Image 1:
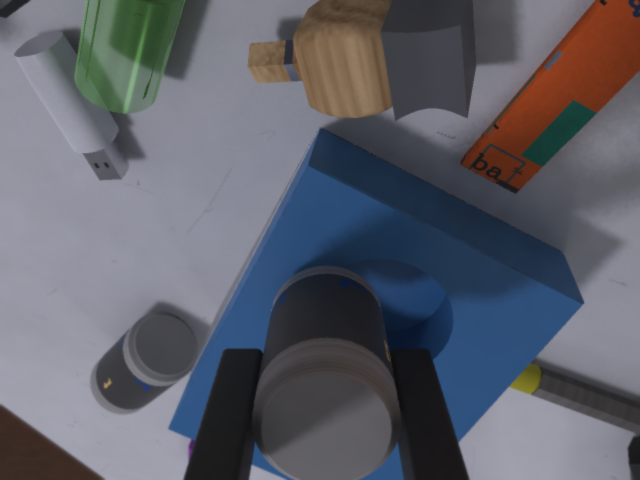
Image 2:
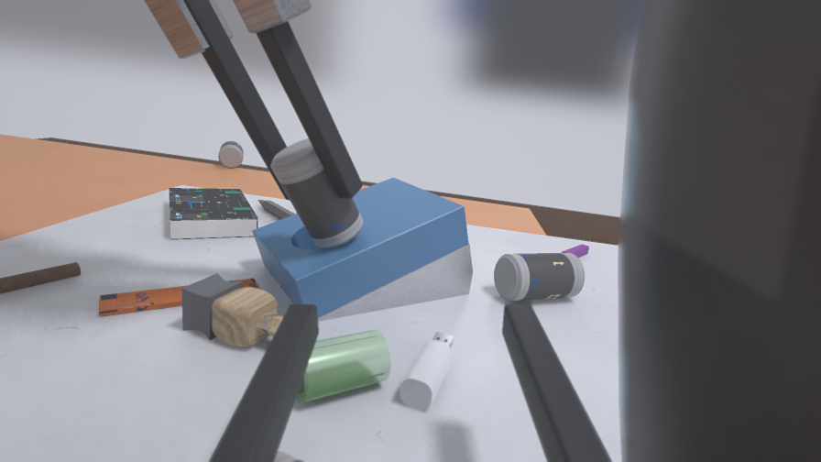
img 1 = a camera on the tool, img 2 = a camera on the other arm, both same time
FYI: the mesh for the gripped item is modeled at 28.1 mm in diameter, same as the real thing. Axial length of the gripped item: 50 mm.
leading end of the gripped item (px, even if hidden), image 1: (326, 313)
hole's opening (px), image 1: (380, 320)
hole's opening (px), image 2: (325, 232)
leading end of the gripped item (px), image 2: (340, 233)
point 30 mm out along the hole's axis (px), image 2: (311, 181)
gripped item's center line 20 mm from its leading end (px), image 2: (323, 202)
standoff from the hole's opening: 2.6 mm
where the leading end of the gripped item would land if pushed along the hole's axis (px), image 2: (341, 237)
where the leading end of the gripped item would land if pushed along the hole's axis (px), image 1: (327, 307)
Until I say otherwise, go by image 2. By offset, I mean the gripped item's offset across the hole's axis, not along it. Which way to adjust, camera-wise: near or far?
Far.
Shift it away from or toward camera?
Away
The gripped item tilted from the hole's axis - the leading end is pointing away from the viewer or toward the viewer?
away
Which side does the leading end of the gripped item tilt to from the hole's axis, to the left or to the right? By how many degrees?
11.5° right
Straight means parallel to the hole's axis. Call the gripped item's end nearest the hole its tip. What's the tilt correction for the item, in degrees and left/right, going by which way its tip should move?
11.5° left
